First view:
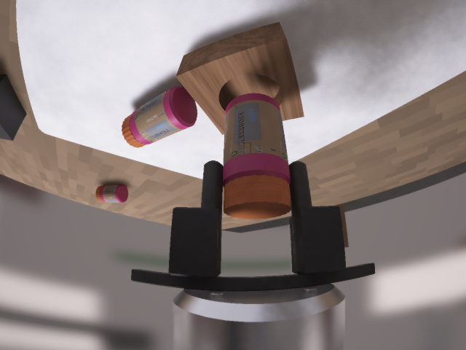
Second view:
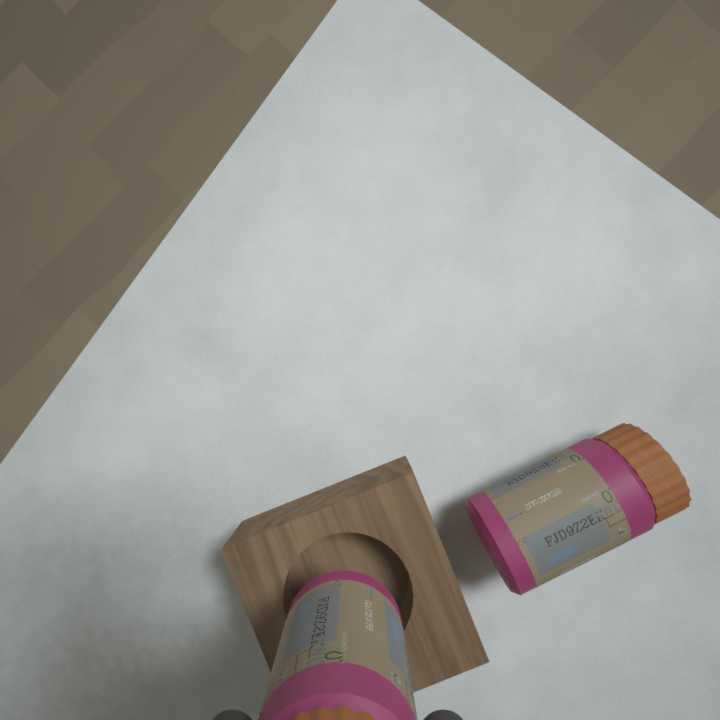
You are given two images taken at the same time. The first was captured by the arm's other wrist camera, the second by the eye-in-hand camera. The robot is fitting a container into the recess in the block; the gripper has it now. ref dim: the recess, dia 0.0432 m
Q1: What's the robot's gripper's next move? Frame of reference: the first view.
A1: It's lined up and straight, so slide it straight in.
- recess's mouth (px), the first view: (250,99)
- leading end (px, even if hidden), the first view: (252,111)
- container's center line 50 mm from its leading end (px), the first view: (256,184)
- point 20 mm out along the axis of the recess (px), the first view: (251,121)
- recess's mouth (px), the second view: (348,597)
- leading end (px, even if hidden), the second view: (344,623)
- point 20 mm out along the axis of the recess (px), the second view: (346,635)
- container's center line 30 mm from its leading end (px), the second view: (339,701)
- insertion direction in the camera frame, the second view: [0.00, 0.00, 1.00]
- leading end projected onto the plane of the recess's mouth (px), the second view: (345,601)
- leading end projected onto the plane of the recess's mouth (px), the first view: (252,97)

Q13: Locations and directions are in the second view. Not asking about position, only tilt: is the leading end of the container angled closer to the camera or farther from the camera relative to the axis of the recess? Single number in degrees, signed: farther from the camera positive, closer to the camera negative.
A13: 0
